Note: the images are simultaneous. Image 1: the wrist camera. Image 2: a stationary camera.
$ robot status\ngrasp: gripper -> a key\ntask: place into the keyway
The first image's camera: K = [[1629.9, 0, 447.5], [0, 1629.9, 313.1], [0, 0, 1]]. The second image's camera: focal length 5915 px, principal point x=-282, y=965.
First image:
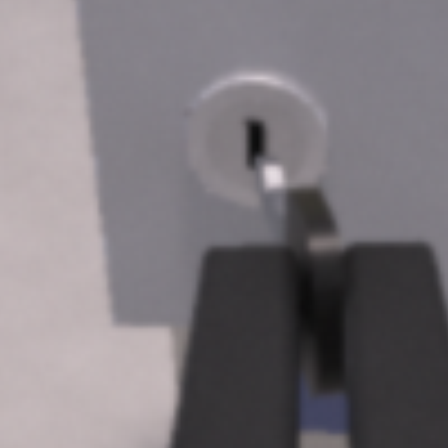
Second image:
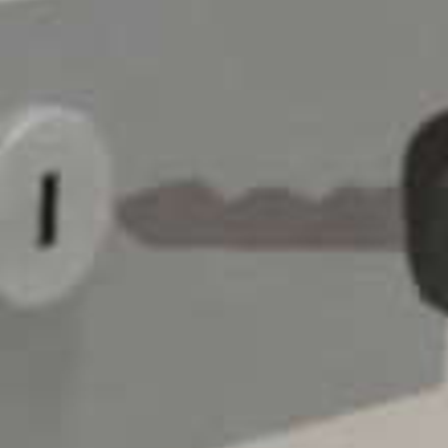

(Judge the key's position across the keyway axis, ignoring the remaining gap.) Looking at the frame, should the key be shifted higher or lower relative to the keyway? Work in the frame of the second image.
Lower

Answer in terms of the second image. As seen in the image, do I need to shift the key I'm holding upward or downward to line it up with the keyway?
downward

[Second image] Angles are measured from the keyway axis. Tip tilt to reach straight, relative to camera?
10.0° away from the camera.

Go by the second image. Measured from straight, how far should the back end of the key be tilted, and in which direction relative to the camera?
10.0°, toward the camera

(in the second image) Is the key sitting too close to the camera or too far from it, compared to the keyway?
Too far

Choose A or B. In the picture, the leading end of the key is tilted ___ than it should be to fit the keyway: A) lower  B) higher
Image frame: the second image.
A

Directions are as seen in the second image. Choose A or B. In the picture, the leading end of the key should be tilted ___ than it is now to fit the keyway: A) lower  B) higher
B
